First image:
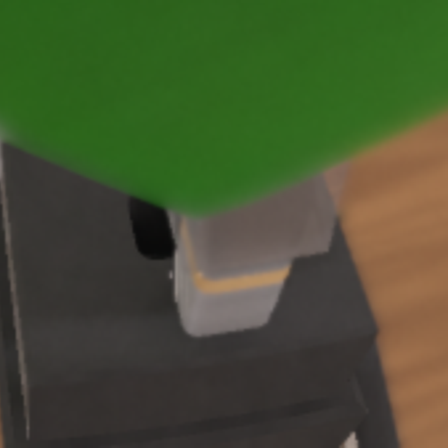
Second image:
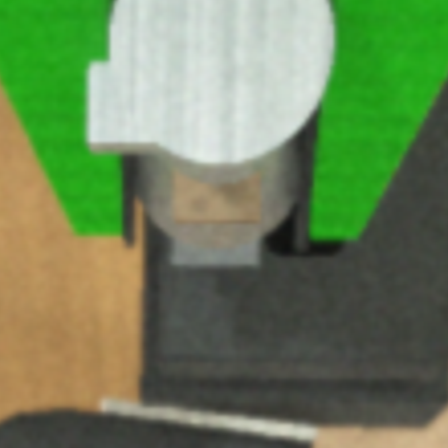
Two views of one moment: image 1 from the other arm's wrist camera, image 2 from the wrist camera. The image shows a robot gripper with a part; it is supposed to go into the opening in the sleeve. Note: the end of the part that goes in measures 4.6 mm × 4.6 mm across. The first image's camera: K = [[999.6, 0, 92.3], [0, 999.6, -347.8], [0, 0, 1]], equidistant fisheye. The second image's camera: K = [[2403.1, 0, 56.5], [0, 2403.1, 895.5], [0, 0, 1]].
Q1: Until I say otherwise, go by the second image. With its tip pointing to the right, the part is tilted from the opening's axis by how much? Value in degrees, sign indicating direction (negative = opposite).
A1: 0
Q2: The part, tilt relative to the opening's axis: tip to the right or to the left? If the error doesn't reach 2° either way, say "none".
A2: none
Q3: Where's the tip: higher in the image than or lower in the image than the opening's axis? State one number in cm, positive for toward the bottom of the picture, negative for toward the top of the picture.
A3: +0.10
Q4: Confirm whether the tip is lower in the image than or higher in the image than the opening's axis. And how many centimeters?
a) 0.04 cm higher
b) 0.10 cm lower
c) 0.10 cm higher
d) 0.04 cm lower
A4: b
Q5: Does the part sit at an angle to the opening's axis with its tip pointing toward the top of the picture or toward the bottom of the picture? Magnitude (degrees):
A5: 0°
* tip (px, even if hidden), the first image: (218, 300)
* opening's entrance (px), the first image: (177, 218)
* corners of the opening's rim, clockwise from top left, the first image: (123, 186), (211, 176), (232, 249), (139, 262)
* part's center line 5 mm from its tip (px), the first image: (231, 256)
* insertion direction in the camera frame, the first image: [-0.04, 0.89, 0.44]
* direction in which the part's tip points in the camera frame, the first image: [-0.04, 0.90, 0.44]
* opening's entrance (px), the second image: (305, 215)
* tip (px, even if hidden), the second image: (215, 231)
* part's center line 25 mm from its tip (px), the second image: (218, 156)
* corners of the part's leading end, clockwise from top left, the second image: (186, 199), (247, 200), (245, 263), (184, 262)
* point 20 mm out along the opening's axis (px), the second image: (318, 155)
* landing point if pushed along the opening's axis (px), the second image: (215, 231)
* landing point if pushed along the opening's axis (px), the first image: (217, 301)
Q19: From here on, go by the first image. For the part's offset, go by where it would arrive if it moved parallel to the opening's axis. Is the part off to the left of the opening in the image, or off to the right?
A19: It's off to the right.
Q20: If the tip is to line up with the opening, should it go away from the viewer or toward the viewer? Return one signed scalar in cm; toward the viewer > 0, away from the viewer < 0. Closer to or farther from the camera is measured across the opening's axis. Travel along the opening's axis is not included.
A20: -0.48
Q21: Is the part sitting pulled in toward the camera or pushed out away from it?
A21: Pulled in toward the camera, 4.8 mm.
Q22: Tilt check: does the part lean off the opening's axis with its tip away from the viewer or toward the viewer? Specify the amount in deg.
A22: 0°
